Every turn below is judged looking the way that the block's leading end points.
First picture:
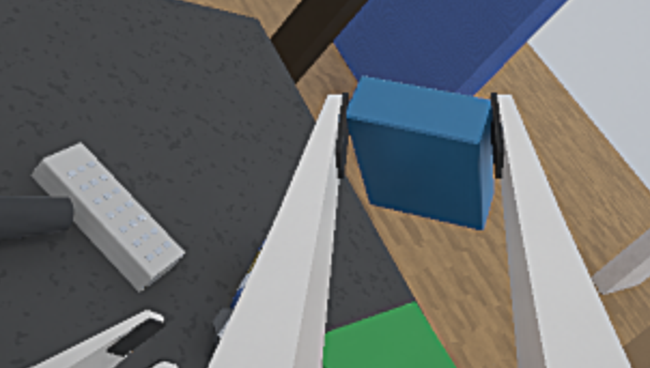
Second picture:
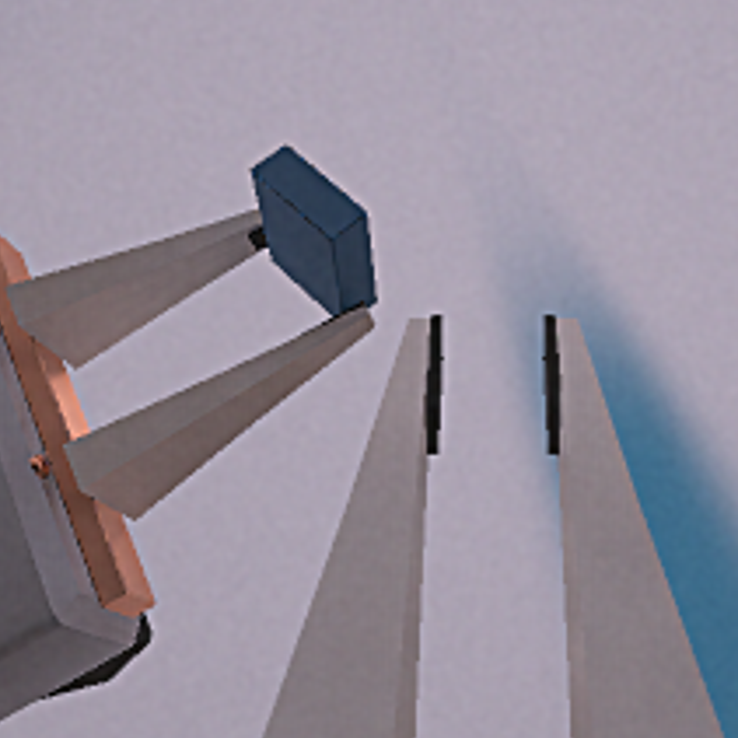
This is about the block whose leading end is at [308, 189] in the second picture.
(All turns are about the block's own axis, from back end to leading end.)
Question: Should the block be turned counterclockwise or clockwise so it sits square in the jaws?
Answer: Counterclockwise
